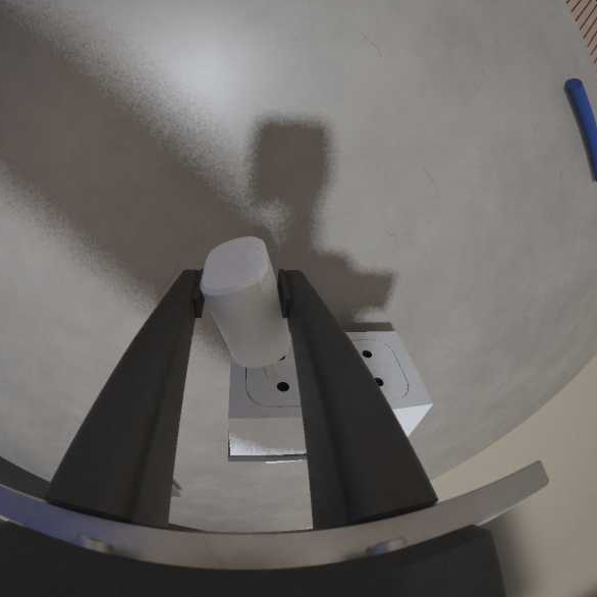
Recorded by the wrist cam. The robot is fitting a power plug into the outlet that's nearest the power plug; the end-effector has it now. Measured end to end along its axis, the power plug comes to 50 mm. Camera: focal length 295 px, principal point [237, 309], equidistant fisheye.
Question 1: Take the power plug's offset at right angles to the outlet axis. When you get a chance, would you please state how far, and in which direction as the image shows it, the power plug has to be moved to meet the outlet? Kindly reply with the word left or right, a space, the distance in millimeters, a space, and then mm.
right 5.0 mm

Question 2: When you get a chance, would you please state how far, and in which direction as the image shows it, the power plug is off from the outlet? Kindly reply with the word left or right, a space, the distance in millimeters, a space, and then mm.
left 5.0 mm

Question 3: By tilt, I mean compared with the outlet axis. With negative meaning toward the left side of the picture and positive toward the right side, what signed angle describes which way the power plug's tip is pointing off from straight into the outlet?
+18°

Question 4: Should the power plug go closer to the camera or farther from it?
Farther

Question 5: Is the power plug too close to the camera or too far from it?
Too close
